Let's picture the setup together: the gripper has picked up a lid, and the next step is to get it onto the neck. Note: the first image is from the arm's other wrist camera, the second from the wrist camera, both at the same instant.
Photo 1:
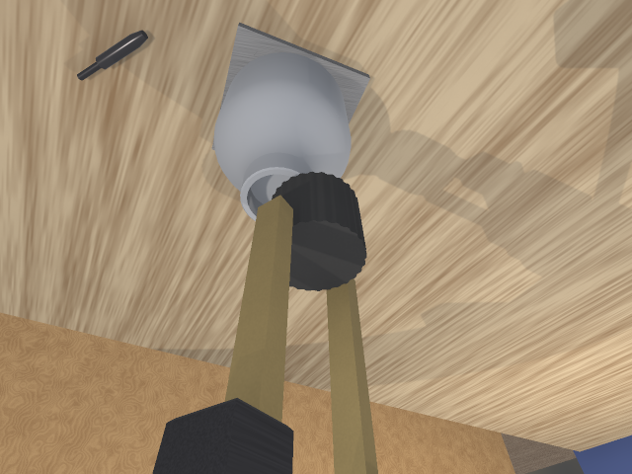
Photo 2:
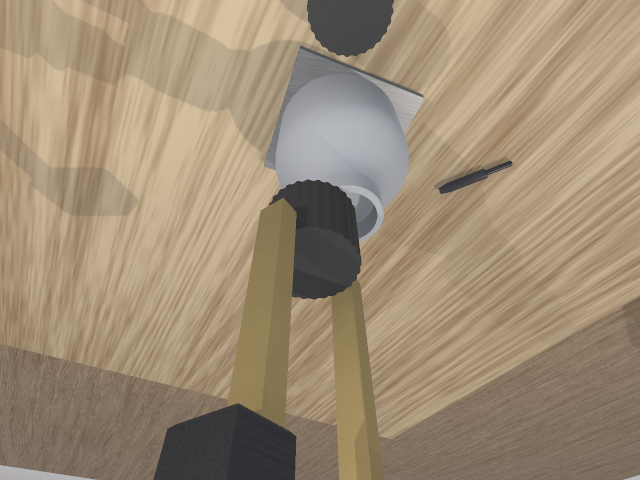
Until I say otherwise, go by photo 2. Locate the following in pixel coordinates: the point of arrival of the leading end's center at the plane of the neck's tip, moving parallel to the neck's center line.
(311, 213)

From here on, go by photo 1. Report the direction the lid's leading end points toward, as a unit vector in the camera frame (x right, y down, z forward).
[-0.02, -0.68, 0.73]

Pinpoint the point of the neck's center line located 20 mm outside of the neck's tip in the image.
(276, 229)

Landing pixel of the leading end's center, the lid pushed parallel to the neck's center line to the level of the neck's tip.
(314, 205)

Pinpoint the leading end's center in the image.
(314, 209)

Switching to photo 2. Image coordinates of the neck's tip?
(346, 218)

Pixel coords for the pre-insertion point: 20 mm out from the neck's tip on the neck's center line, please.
(348, 246)

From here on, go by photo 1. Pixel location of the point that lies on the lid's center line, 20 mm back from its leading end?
(315, 238)

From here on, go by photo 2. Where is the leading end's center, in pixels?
(311, 217)

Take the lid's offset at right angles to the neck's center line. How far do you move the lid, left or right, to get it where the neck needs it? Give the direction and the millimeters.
16 mm right

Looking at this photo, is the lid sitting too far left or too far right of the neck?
It's sitting too far left.

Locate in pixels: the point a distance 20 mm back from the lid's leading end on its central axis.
(310, 246)

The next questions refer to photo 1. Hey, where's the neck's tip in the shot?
(278, 200)

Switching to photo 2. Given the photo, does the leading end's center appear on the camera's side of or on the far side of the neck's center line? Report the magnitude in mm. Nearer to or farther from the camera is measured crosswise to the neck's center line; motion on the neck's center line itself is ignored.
3 mm to the camera's side

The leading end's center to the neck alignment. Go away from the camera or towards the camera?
Away
